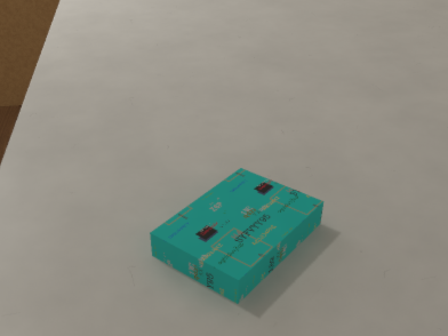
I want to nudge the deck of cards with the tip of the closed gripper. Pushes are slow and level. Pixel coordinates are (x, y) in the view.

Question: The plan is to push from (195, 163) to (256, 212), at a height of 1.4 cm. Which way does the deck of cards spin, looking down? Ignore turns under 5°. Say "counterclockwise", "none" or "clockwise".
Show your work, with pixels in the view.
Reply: In the view, it goes mostly right.
The center of mass is at (239, 228). Projected to the push's height, it's at (239, 222).
The push's line passes above the center of mass.
Pushing right, above the center of mass, turns it clockwise.
Answer: clockwise
